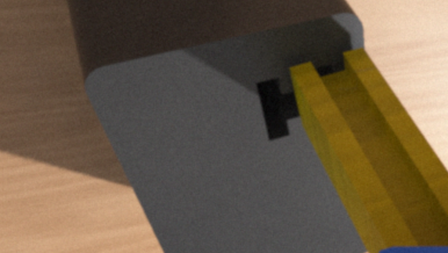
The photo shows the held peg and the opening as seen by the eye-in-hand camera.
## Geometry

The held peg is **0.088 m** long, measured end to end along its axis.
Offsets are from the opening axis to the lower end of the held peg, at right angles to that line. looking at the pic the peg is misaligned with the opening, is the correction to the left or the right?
to the left

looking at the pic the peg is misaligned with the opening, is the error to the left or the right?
to the right

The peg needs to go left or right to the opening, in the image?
Left

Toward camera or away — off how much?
1.4 mm toward the camera.

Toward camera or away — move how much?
1.4 mm away from the camera.

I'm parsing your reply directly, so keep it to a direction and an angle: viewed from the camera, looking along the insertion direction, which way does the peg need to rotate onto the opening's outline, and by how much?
clockwise 2°

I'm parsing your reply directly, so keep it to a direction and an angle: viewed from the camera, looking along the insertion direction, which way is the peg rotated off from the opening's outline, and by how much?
counterclockwise 2°
